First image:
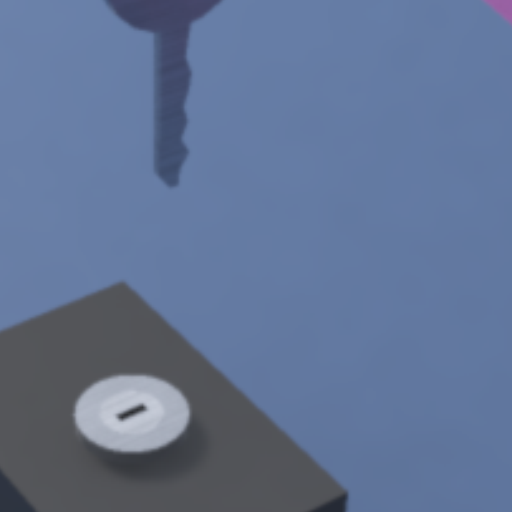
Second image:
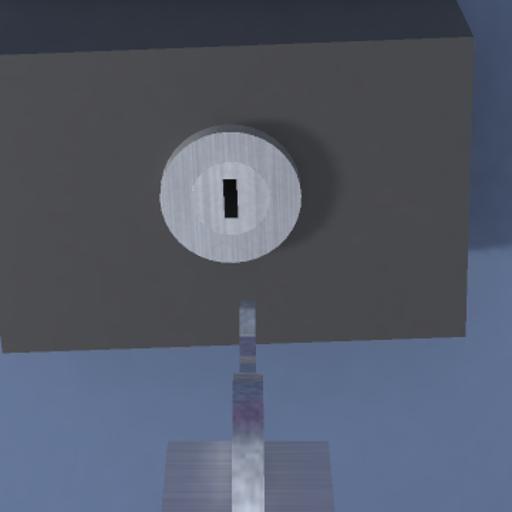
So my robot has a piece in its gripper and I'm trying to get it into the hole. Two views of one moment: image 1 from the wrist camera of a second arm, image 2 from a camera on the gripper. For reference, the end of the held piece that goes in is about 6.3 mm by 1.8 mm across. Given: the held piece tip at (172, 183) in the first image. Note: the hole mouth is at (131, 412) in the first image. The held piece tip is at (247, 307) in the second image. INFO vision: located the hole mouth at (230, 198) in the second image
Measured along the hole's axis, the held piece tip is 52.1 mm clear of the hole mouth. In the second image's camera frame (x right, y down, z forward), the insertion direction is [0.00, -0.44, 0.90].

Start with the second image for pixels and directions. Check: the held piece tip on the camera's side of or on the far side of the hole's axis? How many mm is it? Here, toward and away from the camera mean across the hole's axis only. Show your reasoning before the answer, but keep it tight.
The second image: leading end at (247, 307), hole at (230, 198)
The first image: leading end at (172, 183), hole at (131, 412)
Let g be the gap along the axis, d the offset away from the second image's camera, and s the offset to the right in the second image
s ≈ 2.5 mm
In the second image it looks 13.3 mm out along the axis: 0.38 g + 0.92 d - 0.01 s = 13.3
In the first image it looks 39.5 mm out along the axis: 0.74 g - 0.33 d - 0.58 s = 39.5
Solving: g = 52.2 mm, d = -7.1 mm
Answer: Camera's side, 7.1 mm
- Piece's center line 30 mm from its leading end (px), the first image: (173, 29)
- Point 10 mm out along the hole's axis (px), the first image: (131, 373)
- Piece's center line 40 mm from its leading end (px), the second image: (247, 488)
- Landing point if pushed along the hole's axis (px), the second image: (247, 156)
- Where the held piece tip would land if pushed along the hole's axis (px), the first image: (169, 407)
